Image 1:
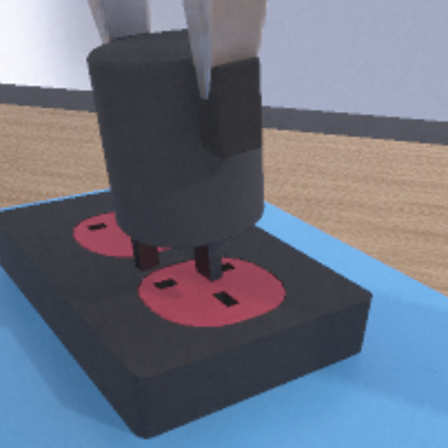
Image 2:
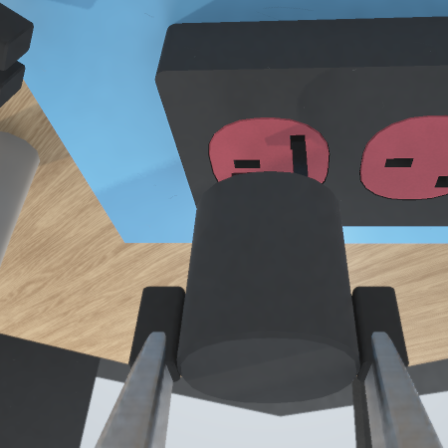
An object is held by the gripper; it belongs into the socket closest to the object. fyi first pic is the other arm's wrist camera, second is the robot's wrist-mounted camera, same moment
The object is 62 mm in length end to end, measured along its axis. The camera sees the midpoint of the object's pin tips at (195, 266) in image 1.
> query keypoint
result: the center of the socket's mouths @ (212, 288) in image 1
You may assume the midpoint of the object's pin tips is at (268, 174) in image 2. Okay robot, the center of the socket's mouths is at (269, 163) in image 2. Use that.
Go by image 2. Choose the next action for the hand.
Swing the object's tail end 7 degrees away from the camera, pivoting on its tip. Move the object 6.1 mm away from the camera. Then slide it straight in.
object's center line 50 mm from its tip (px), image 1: (176, 95)
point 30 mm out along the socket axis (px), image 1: (216, 196)
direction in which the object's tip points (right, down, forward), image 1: [0.09, 0.83, 0.55]
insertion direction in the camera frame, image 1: [-0.03, 0.85, 0.53]
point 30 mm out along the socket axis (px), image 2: (266, 243)
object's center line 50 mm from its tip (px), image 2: (268, 324)
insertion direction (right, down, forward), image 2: [0.03, -0.81, 0.58]
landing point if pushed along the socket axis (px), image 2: (269, 152)
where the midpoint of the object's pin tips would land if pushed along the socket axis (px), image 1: (194, 292)
